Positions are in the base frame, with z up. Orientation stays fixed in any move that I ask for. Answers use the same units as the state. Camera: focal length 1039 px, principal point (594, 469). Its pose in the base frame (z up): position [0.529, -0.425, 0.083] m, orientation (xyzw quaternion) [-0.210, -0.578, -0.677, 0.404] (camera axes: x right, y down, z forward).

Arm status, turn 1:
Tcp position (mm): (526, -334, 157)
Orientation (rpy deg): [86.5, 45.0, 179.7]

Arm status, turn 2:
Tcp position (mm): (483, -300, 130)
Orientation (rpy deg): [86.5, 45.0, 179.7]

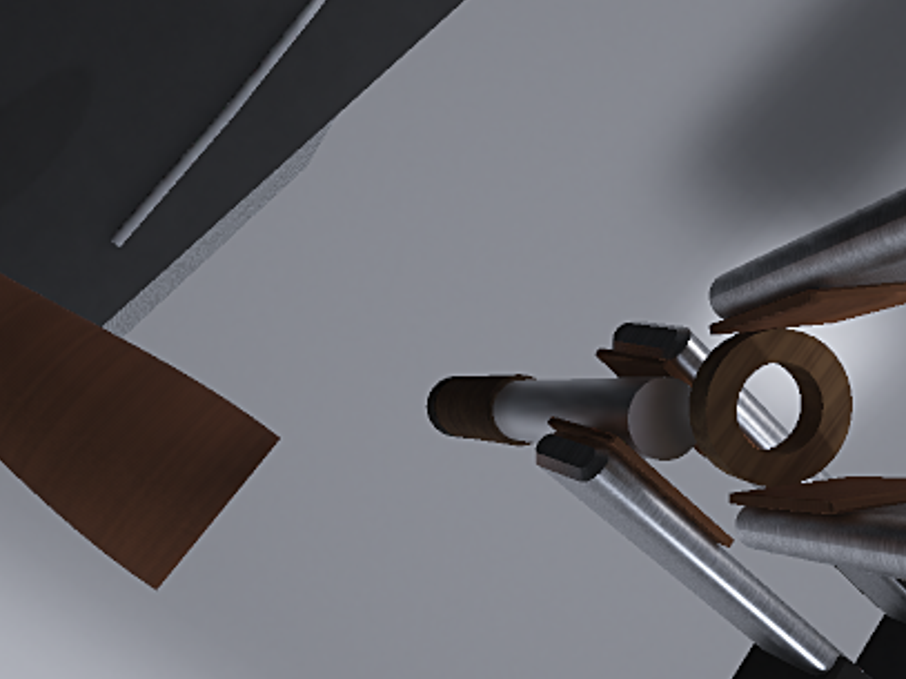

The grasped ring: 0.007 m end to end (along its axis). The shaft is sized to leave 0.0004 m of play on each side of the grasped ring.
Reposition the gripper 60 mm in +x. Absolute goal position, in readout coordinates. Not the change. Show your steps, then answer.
Now at (483, -300, 130)
Move by (60, 0, 0)
x: 483 + 60 = 543
y: -300 + 0 = -300
z: 130 + 0 = 130
Answer: (543, -300, 130)
